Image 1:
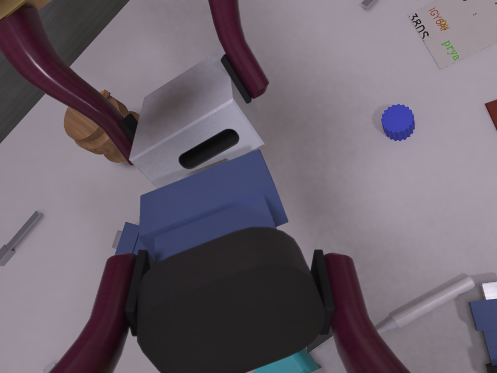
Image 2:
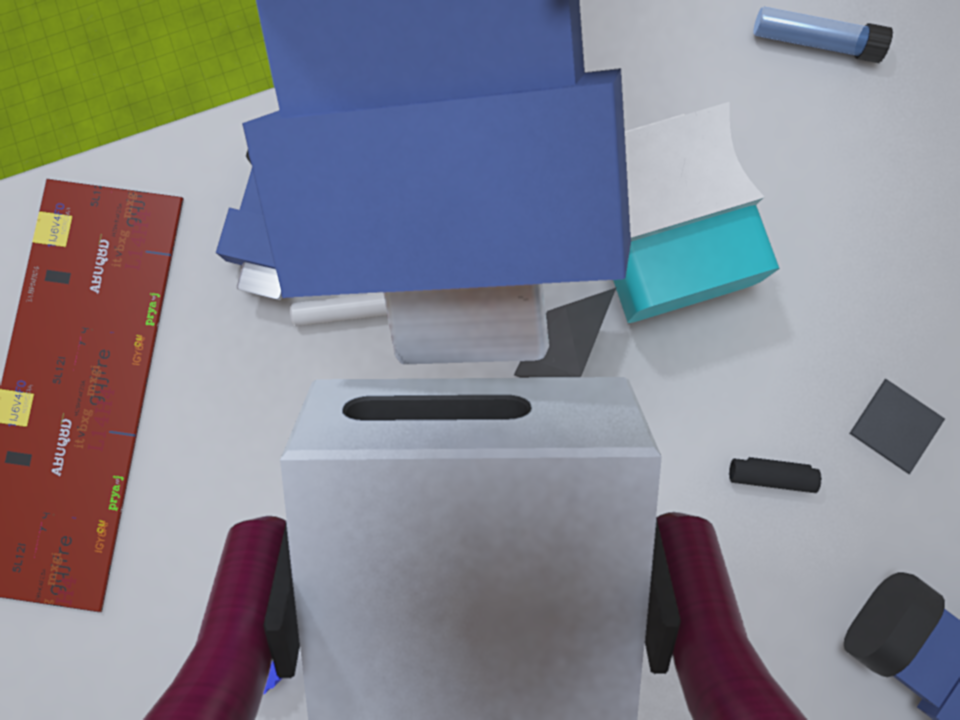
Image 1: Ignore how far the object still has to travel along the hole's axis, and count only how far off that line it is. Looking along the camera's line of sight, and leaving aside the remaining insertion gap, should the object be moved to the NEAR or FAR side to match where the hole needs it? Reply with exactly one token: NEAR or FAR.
NEAR

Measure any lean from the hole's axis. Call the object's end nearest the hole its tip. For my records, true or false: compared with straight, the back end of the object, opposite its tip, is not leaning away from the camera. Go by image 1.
True

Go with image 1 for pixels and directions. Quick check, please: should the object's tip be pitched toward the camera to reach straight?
Yes

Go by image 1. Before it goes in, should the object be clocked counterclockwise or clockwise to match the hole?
counterclockwise

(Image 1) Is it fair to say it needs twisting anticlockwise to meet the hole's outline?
Yes

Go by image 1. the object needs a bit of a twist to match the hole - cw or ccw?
ccw

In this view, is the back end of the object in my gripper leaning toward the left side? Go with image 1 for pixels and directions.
No

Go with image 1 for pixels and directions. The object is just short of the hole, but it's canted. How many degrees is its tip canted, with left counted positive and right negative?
+6°

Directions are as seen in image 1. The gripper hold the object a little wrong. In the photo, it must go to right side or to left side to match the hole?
Right side

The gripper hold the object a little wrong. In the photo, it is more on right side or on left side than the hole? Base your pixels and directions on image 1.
Left side

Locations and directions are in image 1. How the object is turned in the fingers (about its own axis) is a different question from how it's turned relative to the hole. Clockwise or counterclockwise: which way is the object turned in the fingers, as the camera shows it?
counterclockwise

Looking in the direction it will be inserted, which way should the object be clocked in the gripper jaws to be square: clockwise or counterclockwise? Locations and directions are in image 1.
Clockwise
